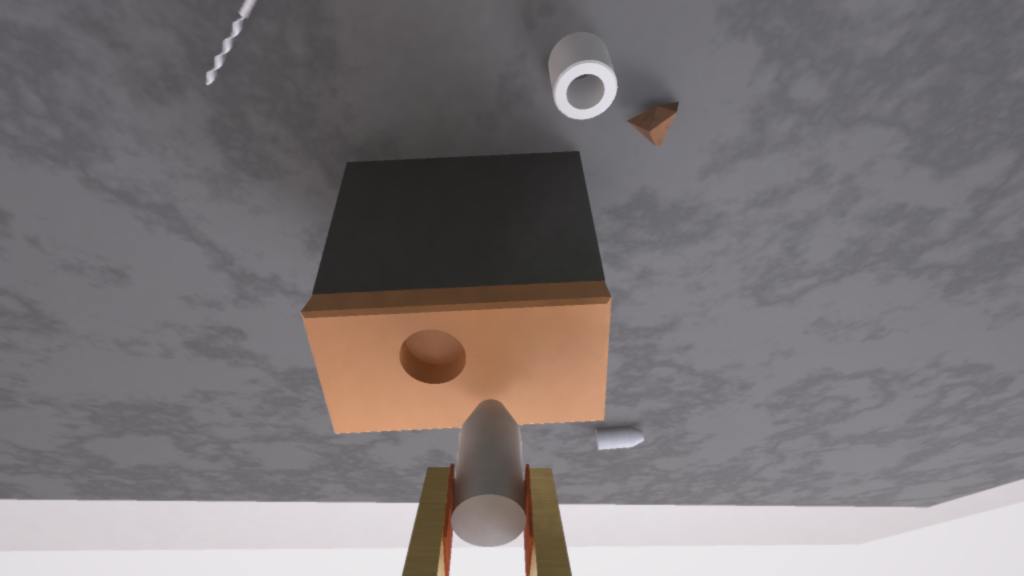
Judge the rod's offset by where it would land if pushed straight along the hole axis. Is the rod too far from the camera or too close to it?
Too far from the camera, by 12.3 mm.
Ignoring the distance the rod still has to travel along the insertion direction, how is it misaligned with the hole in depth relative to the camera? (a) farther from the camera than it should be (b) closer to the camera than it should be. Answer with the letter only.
a
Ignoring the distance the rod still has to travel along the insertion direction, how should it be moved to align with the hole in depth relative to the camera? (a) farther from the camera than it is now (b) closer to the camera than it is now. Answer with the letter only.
b
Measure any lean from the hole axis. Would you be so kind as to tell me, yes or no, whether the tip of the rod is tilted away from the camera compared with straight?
Yes
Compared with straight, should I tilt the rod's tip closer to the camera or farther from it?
Closer to the camera.
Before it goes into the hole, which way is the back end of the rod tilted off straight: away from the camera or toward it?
The back end is tilted 2° toward the camera.
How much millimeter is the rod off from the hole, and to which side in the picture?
21.3 mm to the right
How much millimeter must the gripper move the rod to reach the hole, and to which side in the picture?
21.3 mm to the left
